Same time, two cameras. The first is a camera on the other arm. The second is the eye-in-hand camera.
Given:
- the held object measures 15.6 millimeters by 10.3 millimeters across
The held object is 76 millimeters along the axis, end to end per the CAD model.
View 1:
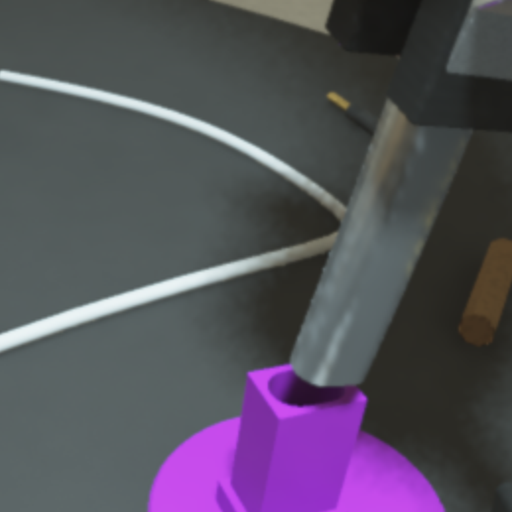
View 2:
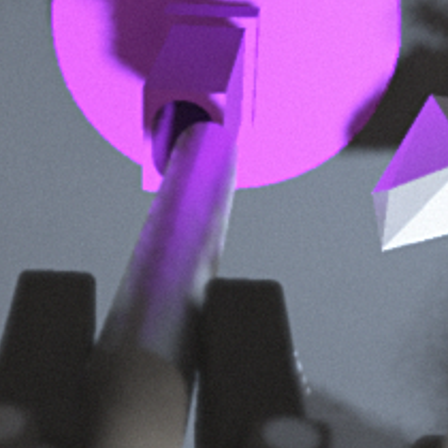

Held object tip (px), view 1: (328, 367)
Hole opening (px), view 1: (307, 386)
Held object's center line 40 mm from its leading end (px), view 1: (405, 180)
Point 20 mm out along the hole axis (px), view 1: (324, 302)
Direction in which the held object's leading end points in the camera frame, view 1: [-0.22, 0.71, 0.67]
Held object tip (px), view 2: (205, 168)
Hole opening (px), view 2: (182, 143)
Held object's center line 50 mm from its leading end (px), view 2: (166, 301)
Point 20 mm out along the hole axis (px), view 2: (162, 200)
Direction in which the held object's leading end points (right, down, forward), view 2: [0.16, -0.40, 0.90]
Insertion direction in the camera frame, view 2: [0.20, -0.53, 0.82]
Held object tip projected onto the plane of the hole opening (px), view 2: (212, 145)
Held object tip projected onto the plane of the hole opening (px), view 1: (320, 402)
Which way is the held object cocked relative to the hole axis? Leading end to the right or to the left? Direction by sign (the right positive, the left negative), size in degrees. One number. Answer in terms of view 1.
-8
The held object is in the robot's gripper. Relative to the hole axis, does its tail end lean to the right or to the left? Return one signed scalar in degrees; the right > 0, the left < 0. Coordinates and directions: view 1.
8
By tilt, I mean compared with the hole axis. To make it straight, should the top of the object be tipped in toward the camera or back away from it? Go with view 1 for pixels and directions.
It should be tipped 3 degrees in toward the camera.
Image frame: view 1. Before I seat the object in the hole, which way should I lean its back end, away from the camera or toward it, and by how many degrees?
Toward the camera, by 3 degrees.
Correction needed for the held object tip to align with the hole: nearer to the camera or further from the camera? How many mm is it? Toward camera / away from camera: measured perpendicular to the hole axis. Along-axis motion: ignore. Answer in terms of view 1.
Further, 4.0 mm
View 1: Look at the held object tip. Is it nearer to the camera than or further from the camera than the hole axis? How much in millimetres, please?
Nearer, 4.0 mm
